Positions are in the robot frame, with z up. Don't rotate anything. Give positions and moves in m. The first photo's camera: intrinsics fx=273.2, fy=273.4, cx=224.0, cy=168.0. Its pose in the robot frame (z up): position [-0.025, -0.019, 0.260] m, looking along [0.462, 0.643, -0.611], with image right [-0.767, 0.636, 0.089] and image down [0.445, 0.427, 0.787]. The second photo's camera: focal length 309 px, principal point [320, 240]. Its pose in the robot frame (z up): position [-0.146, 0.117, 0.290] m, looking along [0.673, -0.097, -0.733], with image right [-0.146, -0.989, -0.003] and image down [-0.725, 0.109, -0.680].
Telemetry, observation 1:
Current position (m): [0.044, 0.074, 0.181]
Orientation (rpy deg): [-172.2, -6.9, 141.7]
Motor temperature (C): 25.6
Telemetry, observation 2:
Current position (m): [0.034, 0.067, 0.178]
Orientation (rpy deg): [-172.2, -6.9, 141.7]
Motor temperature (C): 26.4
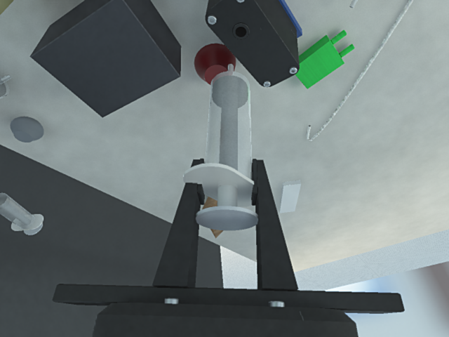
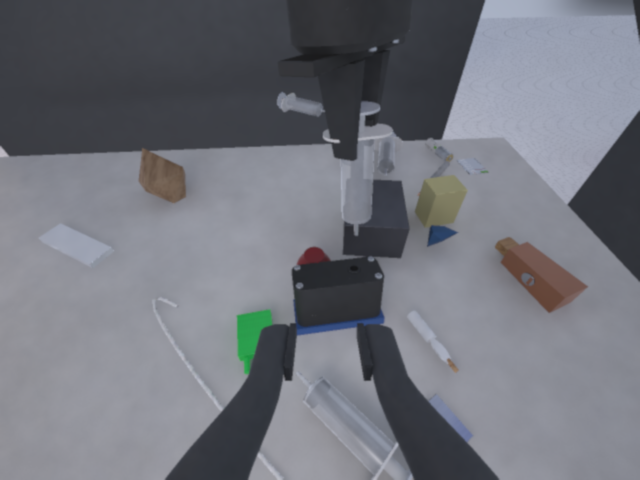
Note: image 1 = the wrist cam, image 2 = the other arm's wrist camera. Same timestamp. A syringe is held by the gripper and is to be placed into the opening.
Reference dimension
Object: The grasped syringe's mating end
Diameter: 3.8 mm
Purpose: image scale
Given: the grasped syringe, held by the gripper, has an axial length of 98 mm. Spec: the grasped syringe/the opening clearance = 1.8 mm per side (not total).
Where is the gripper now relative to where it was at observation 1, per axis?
[-0.010, -0.007, -0.003]
